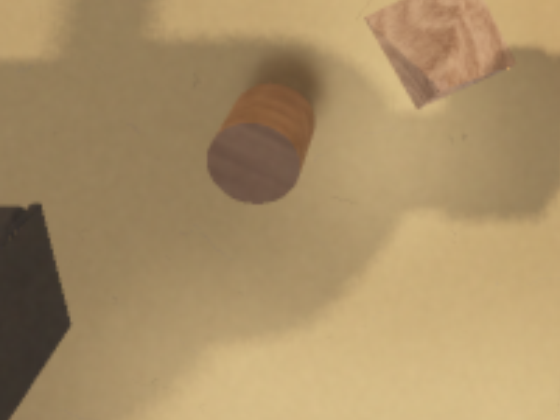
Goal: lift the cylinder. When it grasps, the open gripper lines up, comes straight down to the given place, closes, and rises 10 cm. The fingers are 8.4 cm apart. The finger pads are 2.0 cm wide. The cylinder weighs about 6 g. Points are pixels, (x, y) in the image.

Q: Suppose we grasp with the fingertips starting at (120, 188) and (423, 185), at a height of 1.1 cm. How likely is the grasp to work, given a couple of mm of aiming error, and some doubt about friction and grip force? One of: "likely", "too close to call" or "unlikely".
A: too close to call
